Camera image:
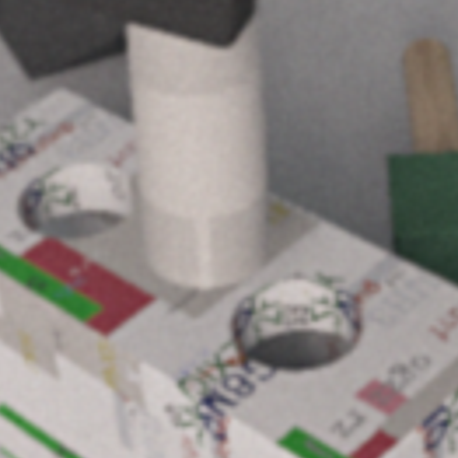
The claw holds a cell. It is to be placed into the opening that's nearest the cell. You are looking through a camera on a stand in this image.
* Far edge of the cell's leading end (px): (203, 214)
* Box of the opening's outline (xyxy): [229, 280, 364, 371]
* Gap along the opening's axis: 11.6 mm
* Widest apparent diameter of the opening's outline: 135 px
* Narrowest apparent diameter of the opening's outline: 91 px
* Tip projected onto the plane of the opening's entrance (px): (217, 328)
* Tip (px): (207, 251)

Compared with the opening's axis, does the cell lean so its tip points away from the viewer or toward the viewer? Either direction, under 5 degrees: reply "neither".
neither

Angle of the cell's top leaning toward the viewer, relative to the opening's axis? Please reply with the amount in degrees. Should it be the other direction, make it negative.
-2
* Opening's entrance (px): (296, 324)
